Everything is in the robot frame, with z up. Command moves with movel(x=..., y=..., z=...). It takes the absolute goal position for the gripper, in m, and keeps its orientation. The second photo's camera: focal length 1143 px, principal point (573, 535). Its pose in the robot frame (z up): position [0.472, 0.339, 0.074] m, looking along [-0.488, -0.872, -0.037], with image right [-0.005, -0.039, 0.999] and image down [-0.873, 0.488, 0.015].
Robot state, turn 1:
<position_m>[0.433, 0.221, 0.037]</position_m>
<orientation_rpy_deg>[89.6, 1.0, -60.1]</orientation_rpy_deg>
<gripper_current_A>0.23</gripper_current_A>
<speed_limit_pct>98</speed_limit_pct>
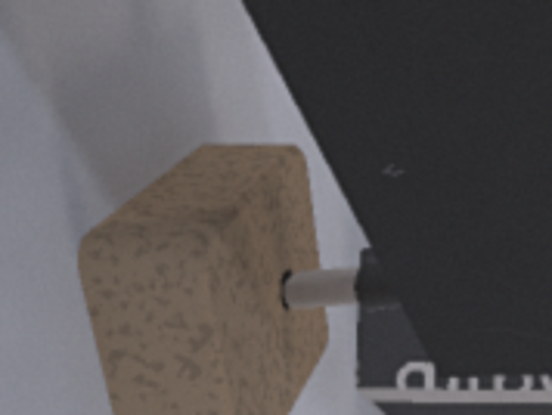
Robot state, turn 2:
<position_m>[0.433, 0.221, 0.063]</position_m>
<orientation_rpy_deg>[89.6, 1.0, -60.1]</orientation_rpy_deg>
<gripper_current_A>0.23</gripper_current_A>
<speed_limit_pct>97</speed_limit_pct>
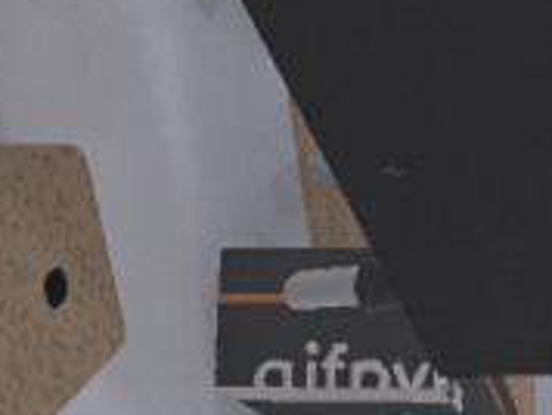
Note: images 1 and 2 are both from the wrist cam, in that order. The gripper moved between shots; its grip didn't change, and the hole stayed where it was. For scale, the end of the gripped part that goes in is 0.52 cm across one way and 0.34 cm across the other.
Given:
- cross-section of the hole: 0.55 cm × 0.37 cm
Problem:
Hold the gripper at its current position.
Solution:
movel(x=0.433, y=0.221, z=0.063)

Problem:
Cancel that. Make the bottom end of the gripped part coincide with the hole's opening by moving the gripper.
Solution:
movel(x=0.433, y=0.221, z=0.036)

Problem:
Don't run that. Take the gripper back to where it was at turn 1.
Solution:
movel(x=0.433, y=0.221, z=0.037)
